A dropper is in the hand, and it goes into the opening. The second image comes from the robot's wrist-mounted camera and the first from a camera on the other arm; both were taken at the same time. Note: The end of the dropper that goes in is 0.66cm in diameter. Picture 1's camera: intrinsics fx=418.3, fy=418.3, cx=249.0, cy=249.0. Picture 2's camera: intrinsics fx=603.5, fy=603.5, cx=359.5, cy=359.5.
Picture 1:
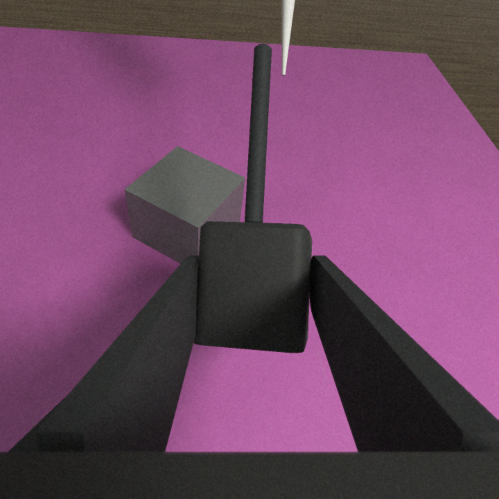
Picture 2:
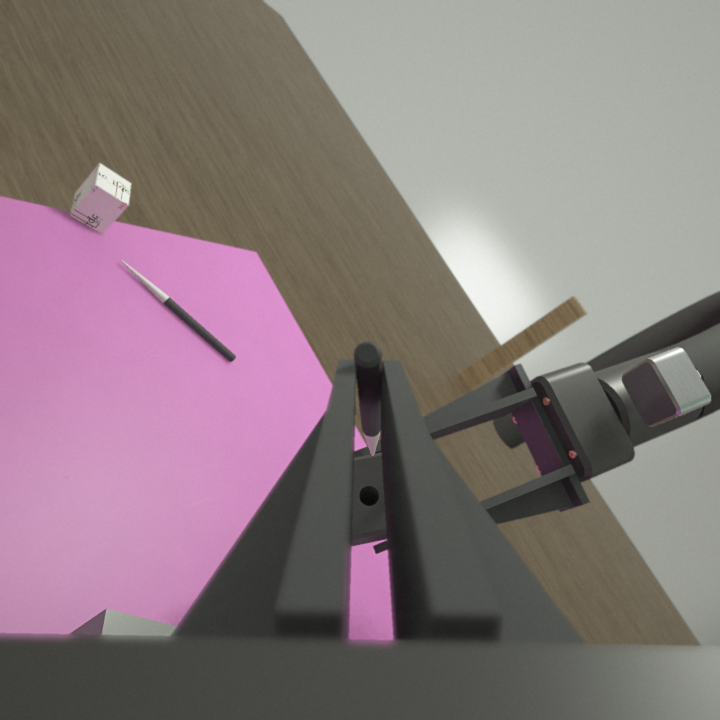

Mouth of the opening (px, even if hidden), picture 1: [258, 229]
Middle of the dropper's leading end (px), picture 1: [283, 75]
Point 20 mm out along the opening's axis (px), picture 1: [261, 180]
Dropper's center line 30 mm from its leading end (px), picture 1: [287, 6]
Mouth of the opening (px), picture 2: [369, 495]
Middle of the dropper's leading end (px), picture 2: [372, 454]
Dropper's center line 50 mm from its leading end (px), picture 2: [371, 421]
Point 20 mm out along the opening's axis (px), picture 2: [370, 489]
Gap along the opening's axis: 63 mm
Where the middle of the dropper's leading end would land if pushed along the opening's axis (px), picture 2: [369, 481]
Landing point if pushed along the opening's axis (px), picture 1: [275, 229]
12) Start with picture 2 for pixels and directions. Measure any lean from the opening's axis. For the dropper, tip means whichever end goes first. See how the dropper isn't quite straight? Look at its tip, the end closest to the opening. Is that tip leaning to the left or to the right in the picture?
Right
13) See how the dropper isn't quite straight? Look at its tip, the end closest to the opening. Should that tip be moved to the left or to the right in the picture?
Left
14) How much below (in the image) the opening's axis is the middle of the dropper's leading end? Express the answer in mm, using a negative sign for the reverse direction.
-7
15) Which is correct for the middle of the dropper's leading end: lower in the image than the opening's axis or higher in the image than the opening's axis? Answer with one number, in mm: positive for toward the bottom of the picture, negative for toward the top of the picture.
-7
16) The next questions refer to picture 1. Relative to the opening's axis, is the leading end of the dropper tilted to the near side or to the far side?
Near side
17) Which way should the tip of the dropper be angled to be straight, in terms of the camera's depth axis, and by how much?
Away from the camera, 2°
